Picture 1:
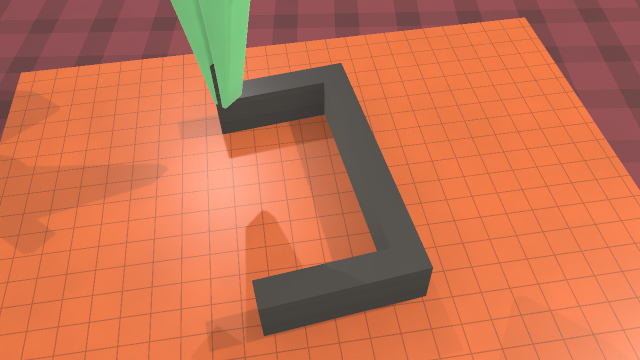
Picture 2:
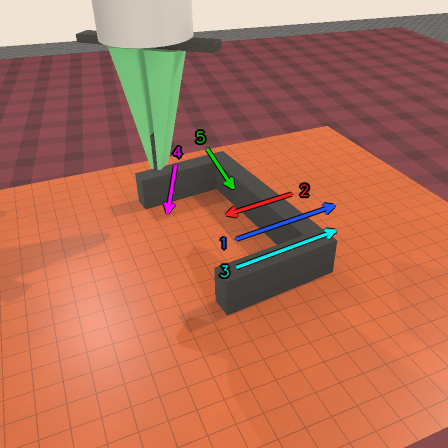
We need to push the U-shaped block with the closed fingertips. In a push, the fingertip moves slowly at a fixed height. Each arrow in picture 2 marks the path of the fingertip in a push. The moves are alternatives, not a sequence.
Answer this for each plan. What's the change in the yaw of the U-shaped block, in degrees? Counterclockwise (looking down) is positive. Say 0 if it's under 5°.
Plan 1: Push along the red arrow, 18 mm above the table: 0
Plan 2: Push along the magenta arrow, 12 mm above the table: 23
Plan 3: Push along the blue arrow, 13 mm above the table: 33
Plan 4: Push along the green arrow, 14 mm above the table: 0
